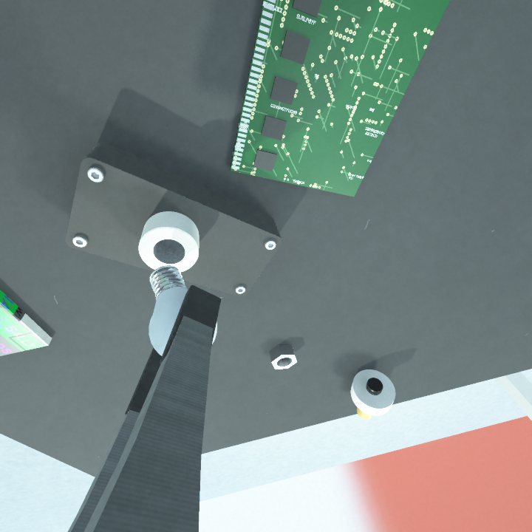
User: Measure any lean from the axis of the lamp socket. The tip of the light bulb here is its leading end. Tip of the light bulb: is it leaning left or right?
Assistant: Left.
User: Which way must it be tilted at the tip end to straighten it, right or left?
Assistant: right
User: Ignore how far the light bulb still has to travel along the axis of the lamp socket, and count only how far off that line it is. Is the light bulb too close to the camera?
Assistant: No.
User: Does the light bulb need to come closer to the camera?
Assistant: Yes.
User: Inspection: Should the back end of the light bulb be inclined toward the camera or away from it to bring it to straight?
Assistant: The back end should be inclined 4° toward the camera.
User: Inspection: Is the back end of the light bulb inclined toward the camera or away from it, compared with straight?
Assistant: The back end is inclined 4° away from the camera.
